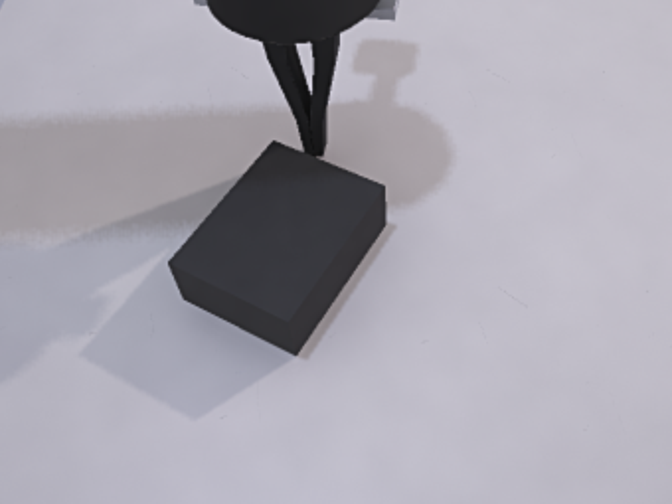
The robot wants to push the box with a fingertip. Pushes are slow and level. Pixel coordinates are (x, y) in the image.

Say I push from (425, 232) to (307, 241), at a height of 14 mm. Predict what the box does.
It slides, and turns counterclockwise by about 20° (seen from above).
